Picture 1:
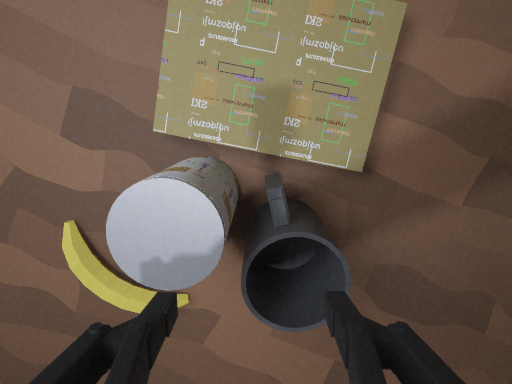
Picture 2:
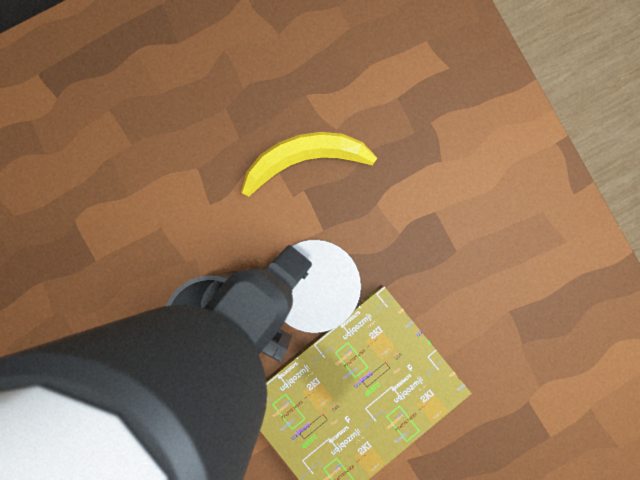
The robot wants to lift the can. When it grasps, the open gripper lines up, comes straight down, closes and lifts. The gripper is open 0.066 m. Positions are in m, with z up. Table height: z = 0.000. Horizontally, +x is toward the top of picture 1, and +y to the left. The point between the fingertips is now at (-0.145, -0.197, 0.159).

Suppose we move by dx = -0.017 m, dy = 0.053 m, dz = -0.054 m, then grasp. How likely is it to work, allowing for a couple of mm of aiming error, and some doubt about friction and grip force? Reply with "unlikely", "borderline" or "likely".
unlikely

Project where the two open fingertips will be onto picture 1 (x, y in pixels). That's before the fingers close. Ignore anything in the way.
(117, 279) and (221, 279)

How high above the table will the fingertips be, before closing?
0.105 m

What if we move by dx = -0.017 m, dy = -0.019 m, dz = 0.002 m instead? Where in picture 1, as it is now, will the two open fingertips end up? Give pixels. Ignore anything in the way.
(220, 338) and (365, 338)

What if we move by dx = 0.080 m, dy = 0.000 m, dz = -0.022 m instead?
(180, 121) and (322, 119)
